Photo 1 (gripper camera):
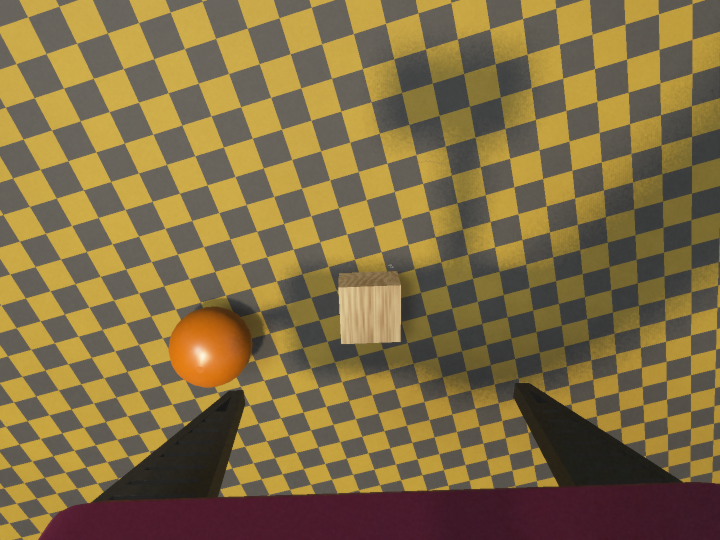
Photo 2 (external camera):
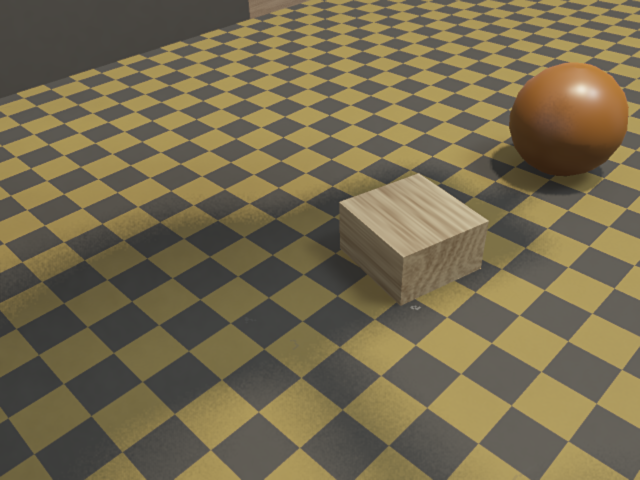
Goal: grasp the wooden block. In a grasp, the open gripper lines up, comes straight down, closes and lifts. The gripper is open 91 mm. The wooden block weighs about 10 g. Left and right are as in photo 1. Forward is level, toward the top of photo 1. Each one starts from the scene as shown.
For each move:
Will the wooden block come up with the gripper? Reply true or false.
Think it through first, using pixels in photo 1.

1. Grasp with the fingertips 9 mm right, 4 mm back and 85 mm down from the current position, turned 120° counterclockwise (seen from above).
Open fingertips: (338, 221) and (426, 358)
Their height above the table: 7 mm
Way in: clear.
The fingers overlap it by 11 mm from their tips.
They meet a corner or a slope.
That's too steep for friction to hold.
Answer: false

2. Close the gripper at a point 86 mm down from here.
Open fingertips: (279, 288) and (456, 284)
Their height above the table: 6 mm
Way in: clear.
The fingers overlap it by 12 mm from their tips.
Width at the pads: 29 mm
Once gripped, the pads press on it head-on.
Weight: about 10 g
Center of mass: (369, 307), 11 mm horizontally from the middle of where it's gripped
The pads can hold that.
Answer: true

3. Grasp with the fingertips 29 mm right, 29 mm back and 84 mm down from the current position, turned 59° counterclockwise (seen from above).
Open fingertips: (376, 395) and (471, 267)
Their height above the table: 7 mm
Way in: clear.
Between the pads: nothing. They close 9 mm to the side of it.
Answer: false

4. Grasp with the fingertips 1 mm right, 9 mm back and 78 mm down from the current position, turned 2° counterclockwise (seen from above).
Open fingertips: (280, 313) and (460, 305)
Their height above the table: 14 mm
Way in: clear.
The fingers overlap it by 4 mm from their tips.
Width at the pads: 29 mm
Once gripped, the pads press on it head-on.
Weight: about 10 g
Center of mass: (369, 307), 1 mm horizontally from the middle of where it's gripped
The pads can hold that.
Answer: true

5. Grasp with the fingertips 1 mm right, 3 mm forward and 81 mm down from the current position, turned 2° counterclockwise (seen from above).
Open fingertips: (278, 288) and (460, 280)
Their height above the table: 11 mm
Way in: clear.
The fingers overlap it by 7 mm from their tips.
Width at the pads: 29 mm
Once gripped, the pads press on it head-on.
Weight: about 10 g
Center of mass: (369, 307), 15 mm horizontally from the middle of where it's gripped
The pads can hold that.
Answer: true

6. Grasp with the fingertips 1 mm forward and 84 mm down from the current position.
Open fingertips: (278, 287) and (457, 284)
Their height above the table: 8 mm
Way in: clear.
The fingers overlap it by 10 mm from their tips.
Width at the pads: 30 mm
Once gripped, the pads press on it head-on.
Weight: about 10 g
Center of mass: (369, 307), 12 mm horizontally from the middle of where it's gripped
The pads can hold that.
Answer: true
